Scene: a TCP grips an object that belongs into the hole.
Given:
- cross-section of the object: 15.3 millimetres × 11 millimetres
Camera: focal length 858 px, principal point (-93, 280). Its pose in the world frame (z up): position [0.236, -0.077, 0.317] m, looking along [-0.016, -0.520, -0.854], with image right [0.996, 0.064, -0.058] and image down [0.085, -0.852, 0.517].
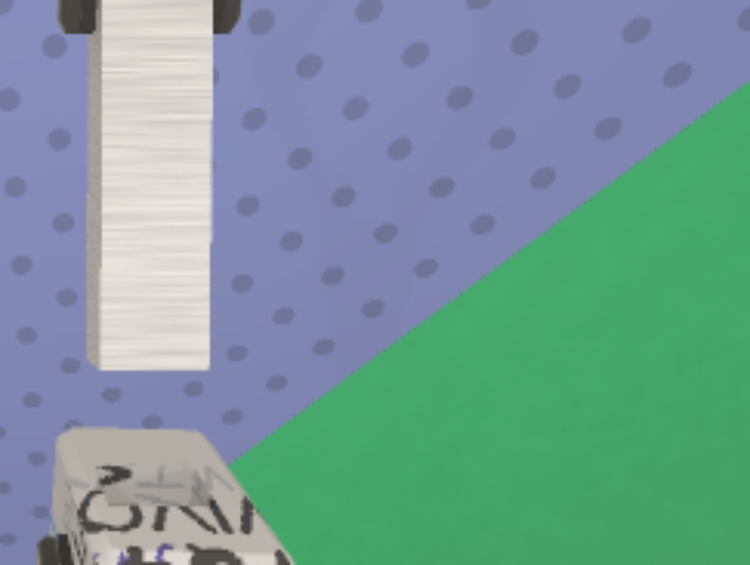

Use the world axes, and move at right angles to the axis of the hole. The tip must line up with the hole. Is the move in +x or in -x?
+x

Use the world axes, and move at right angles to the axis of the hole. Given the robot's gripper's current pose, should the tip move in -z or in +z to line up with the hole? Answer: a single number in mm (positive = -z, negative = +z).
-1.5

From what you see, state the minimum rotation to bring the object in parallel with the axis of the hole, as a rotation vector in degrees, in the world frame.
[12, 0, -2]

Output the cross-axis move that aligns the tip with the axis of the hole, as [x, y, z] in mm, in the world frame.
[2.6, 0.6, 1.5]

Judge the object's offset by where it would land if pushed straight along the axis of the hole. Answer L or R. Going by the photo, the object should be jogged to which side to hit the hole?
R

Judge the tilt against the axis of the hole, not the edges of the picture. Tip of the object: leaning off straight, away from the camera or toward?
Toward

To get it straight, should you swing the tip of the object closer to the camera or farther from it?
farther

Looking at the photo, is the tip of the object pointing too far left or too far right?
It's pointing too far right.

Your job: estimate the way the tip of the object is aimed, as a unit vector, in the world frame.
[0.09, -0.88, 0.46]

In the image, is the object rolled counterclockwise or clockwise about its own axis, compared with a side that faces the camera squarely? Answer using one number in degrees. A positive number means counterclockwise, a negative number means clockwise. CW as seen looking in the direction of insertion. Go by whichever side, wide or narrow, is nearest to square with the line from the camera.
14.0
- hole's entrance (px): (153, 485)
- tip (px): (145, 364)
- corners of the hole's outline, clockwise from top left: (92, 465), (194, 468), (218, 507), (107, 504)
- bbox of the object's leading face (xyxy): [86, 358, 209, 371]
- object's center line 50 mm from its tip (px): (147, 22)
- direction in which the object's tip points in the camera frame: [0.01, 1.00, 0.06]
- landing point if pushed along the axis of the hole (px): (133, 479)
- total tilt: 12.6°
